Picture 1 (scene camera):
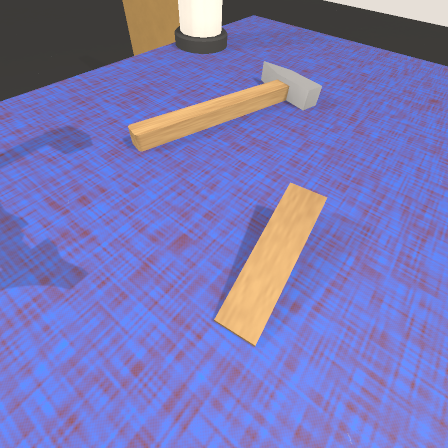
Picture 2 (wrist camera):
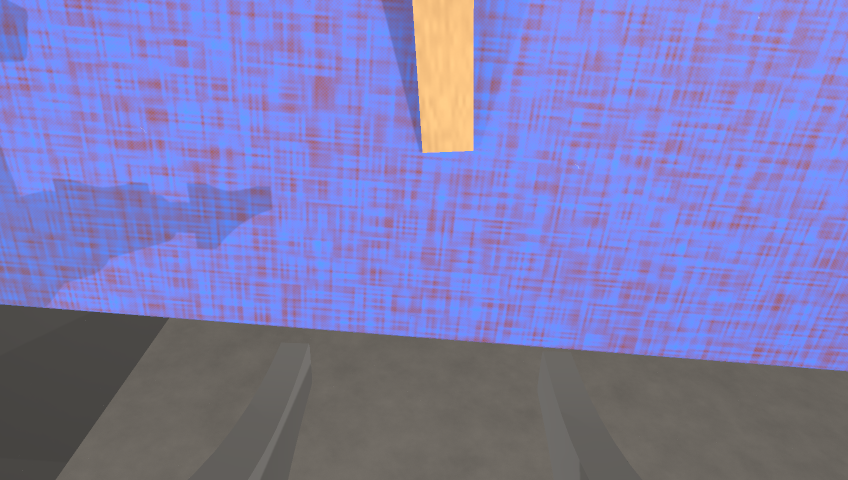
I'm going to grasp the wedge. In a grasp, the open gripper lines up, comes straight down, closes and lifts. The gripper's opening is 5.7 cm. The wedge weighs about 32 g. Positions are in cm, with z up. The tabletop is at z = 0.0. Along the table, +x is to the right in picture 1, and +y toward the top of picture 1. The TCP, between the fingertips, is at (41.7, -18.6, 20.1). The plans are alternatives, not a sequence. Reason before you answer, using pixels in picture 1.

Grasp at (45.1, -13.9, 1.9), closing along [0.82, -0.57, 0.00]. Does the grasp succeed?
Open fingertips: (246, 214) and (320, 254)
Their height above the table: 1.9 cm
Way in: clear.
The fingers overlap it by 0.6 cm from their tips.
Width at the pads: 2.7 cm
Once gripped, the pads press on it head-on.
Weight: about 32 g
Center of mass: (281, 243), 0.3 cm horizontally from the middle of where it's gripped
The pads can hold that.
Answer: Yes

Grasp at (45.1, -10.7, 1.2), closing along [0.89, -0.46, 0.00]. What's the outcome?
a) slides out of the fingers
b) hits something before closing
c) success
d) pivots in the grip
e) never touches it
Open fingertips: (240, 193) and (308, 219)
Their height above the table: 1.2 cm
Way in: a finger hits the wedge at (327, 198).
Answer: b

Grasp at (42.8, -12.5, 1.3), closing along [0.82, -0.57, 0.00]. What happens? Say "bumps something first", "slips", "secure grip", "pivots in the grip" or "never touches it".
Open fingertips: (214, 204) and (280, 241)
Their height above the table: 1.3 cm
Way in: a finger hits the wedge at (287, 227).
Answer: bumps something first
